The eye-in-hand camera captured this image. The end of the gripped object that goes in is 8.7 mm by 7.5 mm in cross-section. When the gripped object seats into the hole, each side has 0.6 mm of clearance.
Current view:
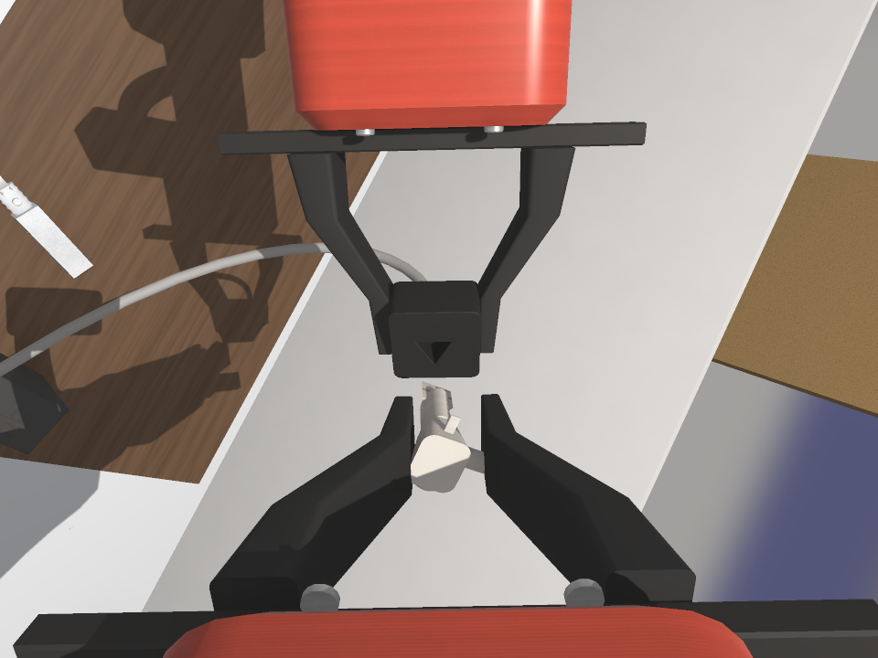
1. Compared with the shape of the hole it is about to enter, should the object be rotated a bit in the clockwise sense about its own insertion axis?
No
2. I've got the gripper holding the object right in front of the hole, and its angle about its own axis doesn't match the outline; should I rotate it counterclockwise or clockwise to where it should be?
Rotate it 25° counterclockwise.
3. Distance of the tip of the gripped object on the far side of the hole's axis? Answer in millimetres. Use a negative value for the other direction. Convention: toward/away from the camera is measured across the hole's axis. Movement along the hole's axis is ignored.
0.1
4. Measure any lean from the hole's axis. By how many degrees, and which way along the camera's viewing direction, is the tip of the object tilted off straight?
20° away from the camera
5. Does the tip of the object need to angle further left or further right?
Further right
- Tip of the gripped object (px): (432, 393)
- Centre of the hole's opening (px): (433, 350)
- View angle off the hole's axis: 42 degrees
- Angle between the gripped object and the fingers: 3 degrees
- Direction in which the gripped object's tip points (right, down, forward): [-0.05, -0.35, 0.93]
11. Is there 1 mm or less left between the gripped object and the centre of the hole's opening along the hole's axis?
No
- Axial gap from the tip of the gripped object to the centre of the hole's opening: 17.8 mm
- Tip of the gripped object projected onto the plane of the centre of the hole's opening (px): (433, 350)
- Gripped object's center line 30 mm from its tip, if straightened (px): (430, 485)
